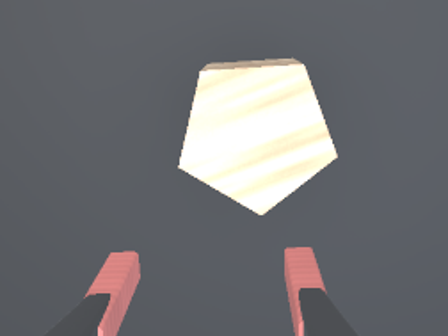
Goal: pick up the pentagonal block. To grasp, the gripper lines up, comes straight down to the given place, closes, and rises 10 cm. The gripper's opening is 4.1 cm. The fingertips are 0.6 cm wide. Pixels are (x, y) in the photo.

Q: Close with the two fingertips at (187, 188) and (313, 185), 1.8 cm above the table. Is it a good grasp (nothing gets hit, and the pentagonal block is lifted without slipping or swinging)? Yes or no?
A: No
